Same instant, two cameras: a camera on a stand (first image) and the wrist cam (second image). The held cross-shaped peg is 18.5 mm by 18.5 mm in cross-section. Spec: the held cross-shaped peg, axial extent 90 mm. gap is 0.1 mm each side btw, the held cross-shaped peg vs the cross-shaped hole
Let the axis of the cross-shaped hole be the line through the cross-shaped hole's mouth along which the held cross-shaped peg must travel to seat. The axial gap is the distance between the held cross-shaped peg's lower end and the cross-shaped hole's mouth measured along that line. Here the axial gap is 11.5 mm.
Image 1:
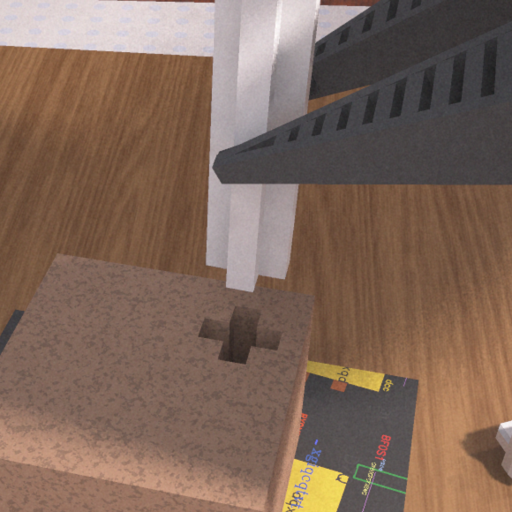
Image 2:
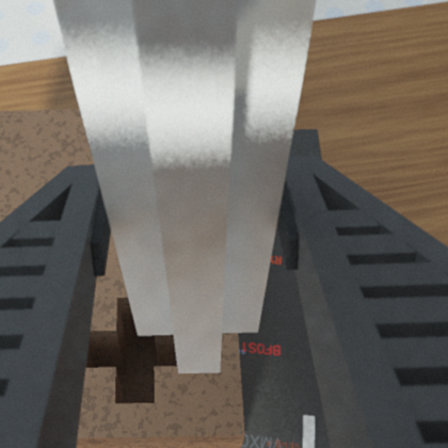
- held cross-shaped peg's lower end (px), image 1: (247, 267)
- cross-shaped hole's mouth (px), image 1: (240, 334)
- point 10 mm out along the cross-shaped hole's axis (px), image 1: (241, 302)
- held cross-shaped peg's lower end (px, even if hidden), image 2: (197, 317)
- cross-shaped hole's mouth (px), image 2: (135, 348)
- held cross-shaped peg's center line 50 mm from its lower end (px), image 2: (190, 146)
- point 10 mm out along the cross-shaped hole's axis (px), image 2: (131, 327)
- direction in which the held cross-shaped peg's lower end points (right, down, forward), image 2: [0.06, 0.49, 0.87]
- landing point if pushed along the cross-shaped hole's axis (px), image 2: (196, 341)
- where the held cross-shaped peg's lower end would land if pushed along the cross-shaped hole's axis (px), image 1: (245, 304)
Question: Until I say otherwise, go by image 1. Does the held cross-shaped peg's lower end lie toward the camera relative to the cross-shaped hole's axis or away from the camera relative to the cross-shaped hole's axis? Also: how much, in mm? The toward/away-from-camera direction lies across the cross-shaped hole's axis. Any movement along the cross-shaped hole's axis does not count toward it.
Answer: away, 10.5 mm
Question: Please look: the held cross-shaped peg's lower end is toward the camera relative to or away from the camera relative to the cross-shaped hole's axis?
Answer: away
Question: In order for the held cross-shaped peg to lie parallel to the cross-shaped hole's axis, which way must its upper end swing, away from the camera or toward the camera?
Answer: away
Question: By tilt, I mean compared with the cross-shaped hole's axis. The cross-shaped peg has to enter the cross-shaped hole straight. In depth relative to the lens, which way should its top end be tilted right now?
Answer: Away from the lens
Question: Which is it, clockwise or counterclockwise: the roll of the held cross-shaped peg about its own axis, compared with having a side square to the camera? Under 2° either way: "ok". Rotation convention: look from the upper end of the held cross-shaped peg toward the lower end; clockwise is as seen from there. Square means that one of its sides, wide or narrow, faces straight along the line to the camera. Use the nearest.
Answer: clockwise
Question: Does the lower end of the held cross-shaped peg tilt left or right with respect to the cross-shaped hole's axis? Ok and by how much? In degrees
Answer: left, 1°
